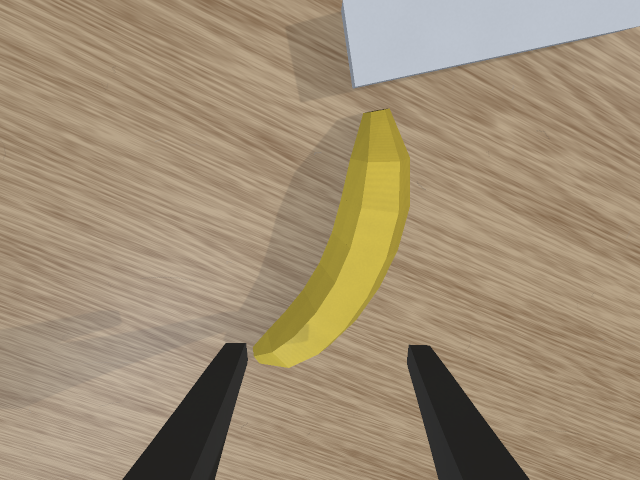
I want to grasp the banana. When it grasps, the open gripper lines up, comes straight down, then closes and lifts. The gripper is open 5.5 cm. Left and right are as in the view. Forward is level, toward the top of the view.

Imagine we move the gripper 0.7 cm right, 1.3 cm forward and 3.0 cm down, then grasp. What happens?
It slips out of the fingers as they lift.

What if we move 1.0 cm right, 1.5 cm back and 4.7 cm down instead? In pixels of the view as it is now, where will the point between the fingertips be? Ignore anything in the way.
[347, 312]

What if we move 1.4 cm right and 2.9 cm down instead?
[359, 306]
